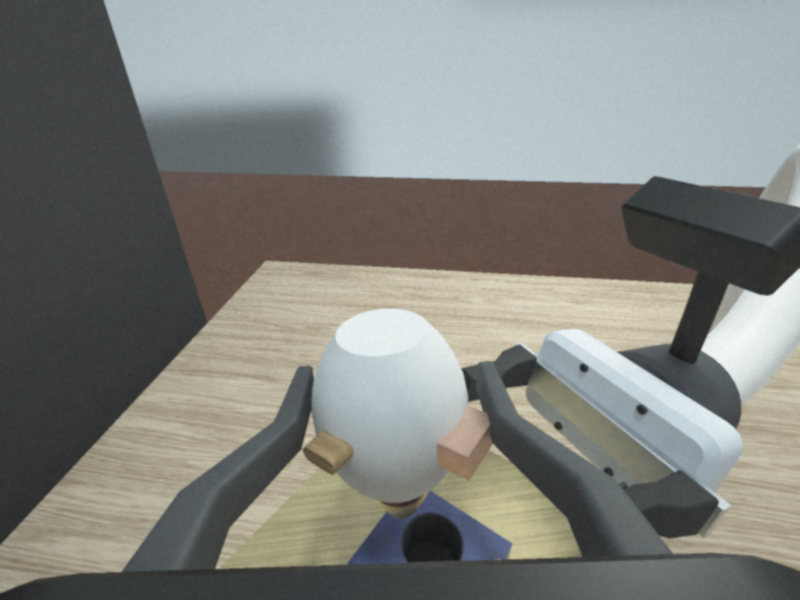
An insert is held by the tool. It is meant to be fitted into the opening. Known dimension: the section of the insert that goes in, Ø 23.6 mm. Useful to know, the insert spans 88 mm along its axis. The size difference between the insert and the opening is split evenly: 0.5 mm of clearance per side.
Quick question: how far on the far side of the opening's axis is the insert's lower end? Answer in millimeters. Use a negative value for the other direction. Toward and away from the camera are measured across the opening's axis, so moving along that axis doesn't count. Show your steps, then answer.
Tip at (402, 506), opening at (432, 543)
Gap along the axis ≈ 8.7 mm
Pushed straight in, it lands at (402, 517)
Its miss has a component of 24.1 px further from the camera
Scale that way ≈ 2.37 px/mm
Offset = 24.1 / 2.37 = 10.2 mm
=> 10.2

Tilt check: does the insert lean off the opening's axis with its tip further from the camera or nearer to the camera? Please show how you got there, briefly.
Tip at (402, 506)
50 mm back along its center line: (391, 416)
If it were straight, that would be at (401, 428)
The difference has a component of 12.1 px further from the camera
At about 2.13 px/mm, that's 12.1 / 2.13 = 5.7 mm
Its upper end leans asin(5.7 / 50) = 7° that way, so its tip points nearer to the camera
=> nearer

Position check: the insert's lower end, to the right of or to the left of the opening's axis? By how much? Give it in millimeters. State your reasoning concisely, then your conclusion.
Tip at (402, 506), opening at (432, 543)
Gap along the axis ≈ 8.7 mm
Pushed straight in, it lands at (402, 517)
Its miss has a component of 29.9 px to the left
Scale that way ≈ 2.32 px/mm
Offset = 29.9 / 2.32 = 12.9 mm
=> 12.9 mm left

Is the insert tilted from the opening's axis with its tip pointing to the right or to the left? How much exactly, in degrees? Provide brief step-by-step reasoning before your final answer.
Tip at (402, 506)
50 mm back along its center line: (391, 416)
If it were straight, that would be at (401, 428)
The difference has a component of 10.4 px to the left
At about 2.67 px/mm, that's 10.4 / 2.67 = 3.9 mm
Its upper end leans asin(3.9 / 50) = 4° that way, so its tip points to the right
=> 4° right

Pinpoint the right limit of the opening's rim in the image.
(461, 544)

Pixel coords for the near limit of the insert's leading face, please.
(401, 518)

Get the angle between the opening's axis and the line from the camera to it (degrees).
27

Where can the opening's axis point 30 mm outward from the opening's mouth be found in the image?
(434, 501)

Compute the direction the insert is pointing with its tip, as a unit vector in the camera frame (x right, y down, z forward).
[0.08, 0.91, 0.41]

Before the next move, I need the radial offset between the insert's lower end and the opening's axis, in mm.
16.4
